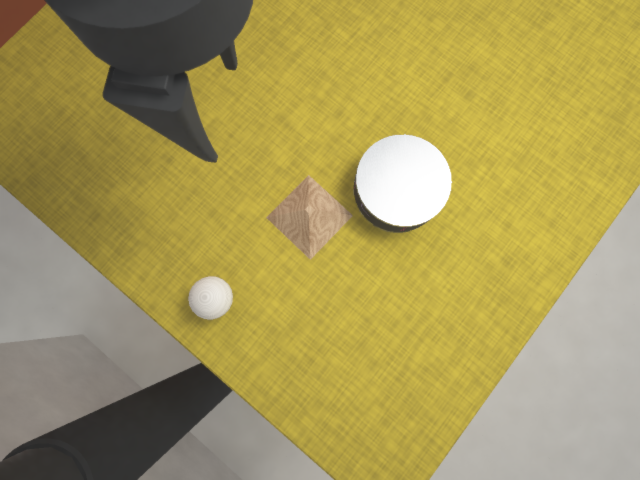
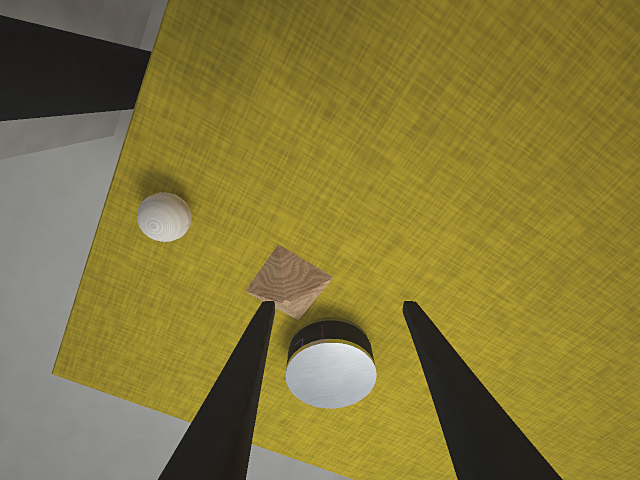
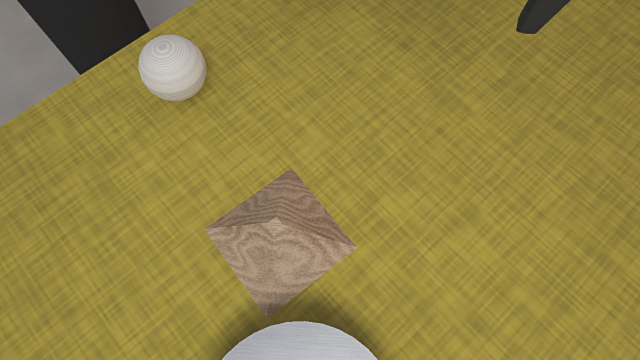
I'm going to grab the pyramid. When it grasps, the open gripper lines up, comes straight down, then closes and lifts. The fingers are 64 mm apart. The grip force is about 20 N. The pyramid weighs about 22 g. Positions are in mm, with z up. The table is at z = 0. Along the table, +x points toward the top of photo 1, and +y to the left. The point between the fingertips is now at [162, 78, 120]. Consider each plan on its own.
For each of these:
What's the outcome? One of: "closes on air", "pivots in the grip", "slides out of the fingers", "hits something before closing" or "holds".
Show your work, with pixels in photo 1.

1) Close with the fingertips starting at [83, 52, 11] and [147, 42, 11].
Open fingertips: [275, 245] and [287, 180]
Their height above the table: 11 mm
Way in: clear.
The fingers overlap it by 3 mm from their tips.
They meet a corner or a slope.
That's too steep for friction to hold.
Answer: slides out of the fingers

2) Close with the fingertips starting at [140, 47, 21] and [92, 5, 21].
Open fingertips: [280, 184] and [325, 235]
Their height above the table: 21 mm
Way in: clear.
The fingers overlap it by 7 mm from their tips.
They meet a corner or a slope.
That's too steep for friction to hold.
Answer: slides out of the fingers
